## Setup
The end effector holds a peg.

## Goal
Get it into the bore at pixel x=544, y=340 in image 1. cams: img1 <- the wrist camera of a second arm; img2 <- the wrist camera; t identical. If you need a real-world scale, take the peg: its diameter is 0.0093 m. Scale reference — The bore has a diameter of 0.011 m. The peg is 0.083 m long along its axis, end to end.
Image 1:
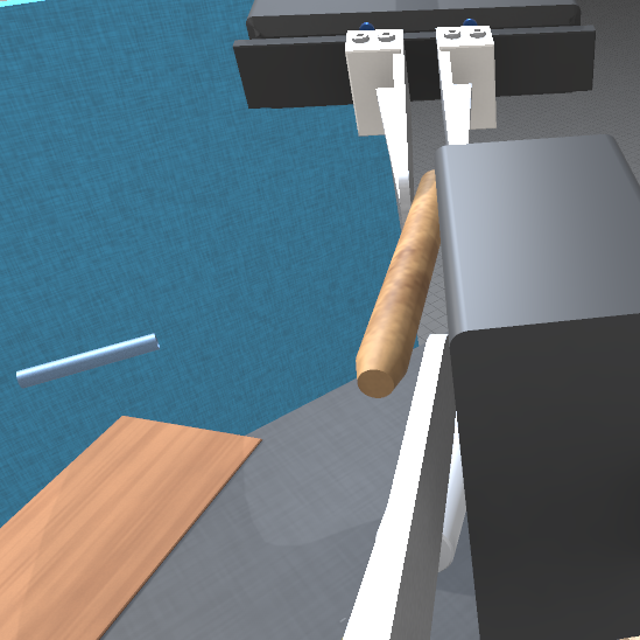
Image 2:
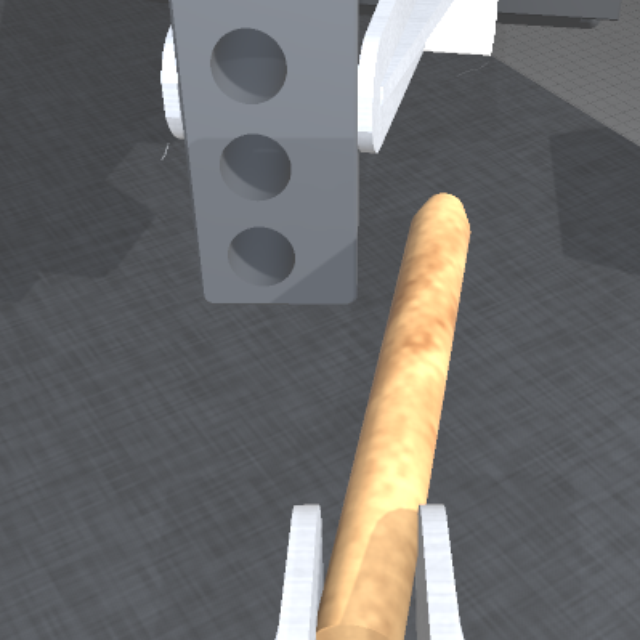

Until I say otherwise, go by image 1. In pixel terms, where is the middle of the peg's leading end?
(375, 384)

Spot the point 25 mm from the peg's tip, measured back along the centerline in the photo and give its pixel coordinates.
(400, 304)

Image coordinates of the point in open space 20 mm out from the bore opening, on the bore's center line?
(528, 272)

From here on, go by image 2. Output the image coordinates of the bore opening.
(255, 168)

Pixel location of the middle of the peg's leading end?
(444, 210)

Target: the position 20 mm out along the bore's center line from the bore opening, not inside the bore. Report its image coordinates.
(243, 230)

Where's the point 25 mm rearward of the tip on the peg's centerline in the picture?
(424, 306)

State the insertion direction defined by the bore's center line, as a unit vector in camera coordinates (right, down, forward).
[-0.01, -0.63, 0.77]

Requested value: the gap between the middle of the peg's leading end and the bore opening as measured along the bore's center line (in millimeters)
0.7

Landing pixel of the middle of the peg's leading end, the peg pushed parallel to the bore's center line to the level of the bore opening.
(443, 208)

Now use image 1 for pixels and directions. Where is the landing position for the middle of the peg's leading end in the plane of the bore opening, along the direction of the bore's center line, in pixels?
(375, 386)

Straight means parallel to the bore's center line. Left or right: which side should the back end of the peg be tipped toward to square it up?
Left

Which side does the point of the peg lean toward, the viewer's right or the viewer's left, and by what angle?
The viewer's left, 9.3°

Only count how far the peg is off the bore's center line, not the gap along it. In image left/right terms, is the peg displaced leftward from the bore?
Yes

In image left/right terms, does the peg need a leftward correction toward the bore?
No

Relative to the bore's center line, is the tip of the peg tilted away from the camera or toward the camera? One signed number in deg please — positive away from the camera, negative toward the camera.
-5.1

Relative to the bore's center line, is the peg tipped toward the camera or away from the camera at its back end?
away

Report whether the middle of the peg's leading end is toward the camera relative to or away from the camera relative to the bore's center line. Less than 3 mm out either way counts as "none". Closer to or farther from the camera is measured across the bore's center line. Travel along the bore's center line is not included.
away

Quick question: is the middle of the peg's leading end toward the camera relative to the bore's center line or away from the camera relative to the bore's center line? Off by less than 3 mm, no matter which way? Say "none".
away

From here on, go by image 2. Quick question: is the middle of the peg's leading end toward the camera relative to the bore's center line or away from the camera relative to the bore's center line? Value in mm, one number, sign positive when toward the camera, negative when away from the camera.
-5.8

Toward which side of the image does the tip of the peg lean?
Right

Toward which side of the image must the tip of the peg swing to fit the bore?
Left
